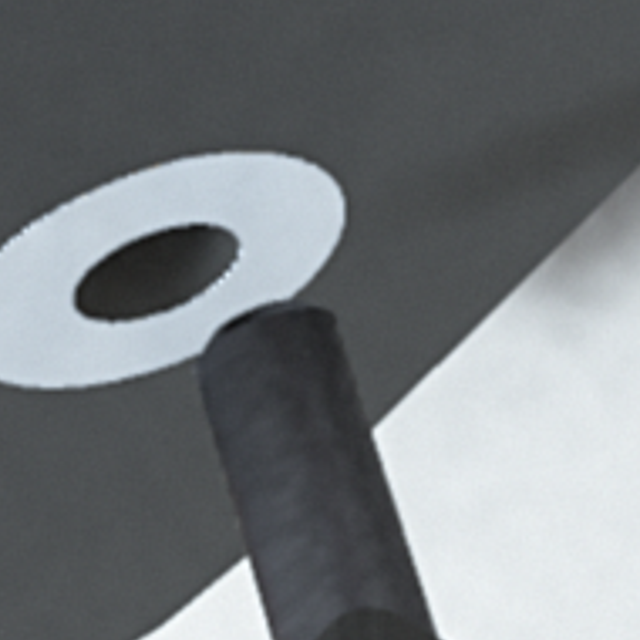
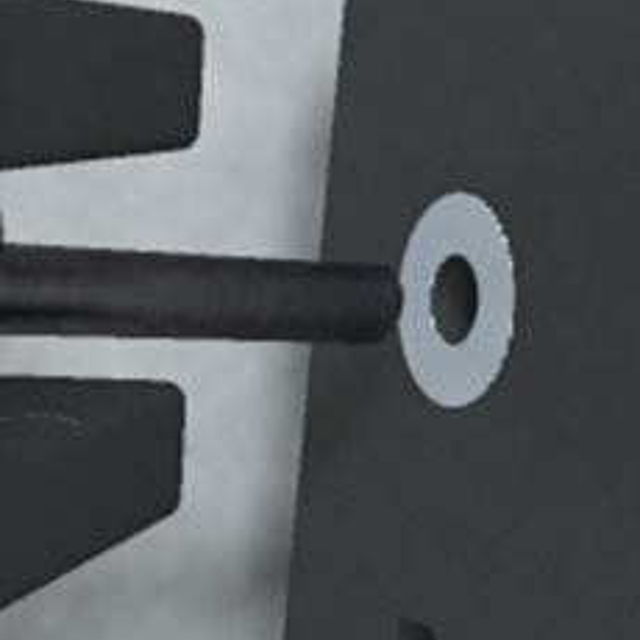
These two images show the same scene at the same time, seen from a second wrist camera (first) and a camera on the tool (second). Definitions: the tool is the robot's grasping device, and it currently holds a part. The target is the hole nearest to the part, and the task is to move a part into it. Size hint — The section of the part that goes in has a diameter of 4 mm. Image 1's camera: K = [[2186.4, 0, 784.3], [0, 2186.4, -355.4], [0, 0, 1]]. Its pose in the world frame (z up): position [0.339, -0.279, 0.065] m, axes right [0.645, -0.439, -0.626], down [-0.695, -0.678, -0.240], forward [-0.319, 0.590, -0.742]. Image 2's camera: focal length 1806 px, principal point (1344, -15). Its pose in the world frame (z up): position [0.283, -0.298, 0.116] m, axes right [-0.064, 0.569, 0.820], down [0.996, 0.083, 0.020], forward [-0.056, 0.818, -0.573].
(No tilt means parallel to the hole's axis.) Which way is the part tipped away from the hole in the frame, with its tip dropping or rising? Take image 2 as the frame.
dropping
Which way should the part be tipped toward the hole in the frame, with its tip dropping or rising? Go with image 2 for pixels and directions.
rising
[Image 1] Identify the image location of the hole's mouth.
(157, 272)
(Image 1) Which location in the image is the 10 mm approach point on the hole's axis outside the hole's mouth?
(265, 613)
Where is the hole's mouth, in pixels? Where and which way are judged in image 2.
(455, 299)
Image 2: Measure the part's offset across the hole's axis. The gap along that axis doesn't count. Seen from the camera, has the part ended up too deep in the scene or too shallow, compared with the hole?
Too deep
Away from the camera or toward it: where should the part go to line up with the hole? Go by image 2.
Toward it
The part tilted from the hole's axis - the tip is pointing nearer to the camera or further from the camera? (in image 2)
Nearer
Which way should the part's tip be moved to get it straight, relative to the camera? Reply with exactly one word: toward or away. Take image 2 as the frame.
away
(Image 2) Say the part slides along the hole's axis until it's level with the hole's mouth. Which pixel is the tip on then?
(428, 302)
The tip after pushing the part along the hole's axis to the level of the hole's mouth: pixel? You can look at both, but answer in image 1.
(239, 265)
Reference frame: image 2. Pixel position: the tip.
(390, 304)
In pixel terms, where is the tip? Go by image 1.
(259, 324)
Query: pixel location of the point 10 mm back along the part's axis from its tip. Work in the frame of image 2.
(171, 295)
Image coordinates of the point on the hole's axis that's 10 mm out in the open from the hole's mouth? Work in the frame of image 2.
(243, 312)
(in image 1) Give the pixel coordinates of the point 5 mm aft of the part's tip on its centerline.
(312, 495)
